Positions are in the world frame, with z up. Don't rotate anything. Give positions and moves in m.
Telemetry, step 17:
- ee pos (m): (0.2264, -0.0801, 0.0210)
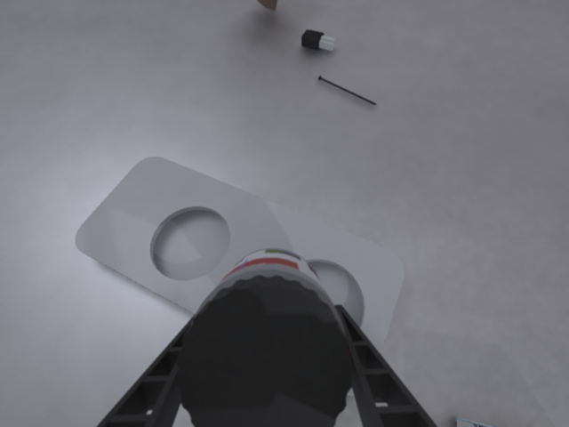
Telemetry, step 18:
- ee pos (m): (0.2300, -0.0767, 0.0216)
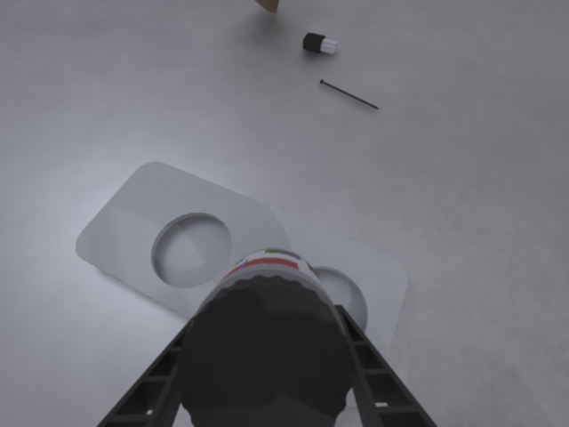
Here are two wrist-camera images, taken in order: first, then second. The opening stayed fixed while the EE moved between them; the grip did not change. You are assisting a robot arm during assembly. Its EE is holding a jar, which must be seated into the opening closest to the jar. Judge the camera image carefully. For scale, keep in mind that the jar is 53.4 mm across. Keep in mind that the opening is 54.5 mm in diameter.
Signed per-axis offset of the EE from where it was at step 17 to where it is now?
(0.0036, 0.0034, 0.0006)
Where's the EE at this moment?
(0.2300, -0.0767, 0.0216)
